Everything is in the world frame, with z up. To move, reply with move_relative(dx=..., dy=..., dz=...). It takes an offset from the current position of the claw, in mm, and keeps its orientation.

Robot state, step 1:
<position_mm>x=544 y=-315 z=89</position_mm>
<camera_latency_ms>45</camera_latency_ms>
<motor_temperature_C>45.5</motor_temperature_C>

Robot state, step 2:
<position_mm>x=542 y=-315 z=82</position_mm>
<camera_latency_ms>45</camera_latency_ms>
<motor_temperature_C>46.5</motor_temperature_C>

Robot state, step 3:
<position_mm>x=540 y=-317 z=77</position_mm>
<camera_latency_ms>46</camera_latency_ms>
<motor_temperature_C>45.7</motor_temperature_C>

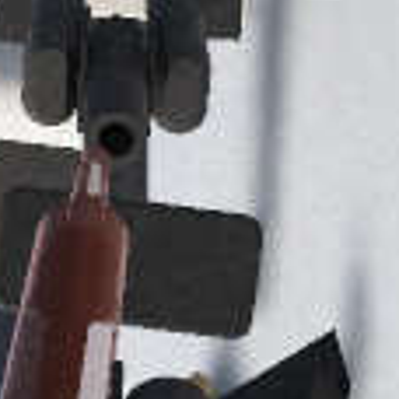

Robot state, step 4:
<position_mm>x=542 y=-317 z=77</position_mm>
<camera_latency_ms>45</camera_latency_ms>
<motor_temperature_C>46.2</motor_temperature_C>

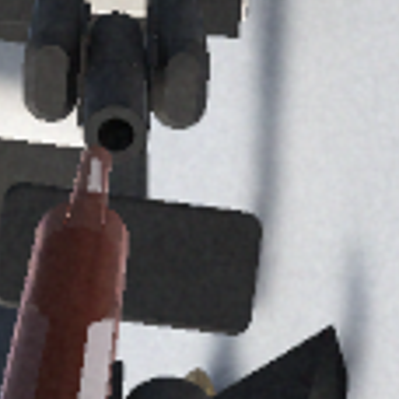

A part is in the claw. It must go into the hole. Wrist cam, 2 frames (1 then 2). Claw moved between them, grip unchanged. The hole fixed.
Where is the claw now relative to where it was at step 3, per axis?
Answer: x=2 y=0 z=0
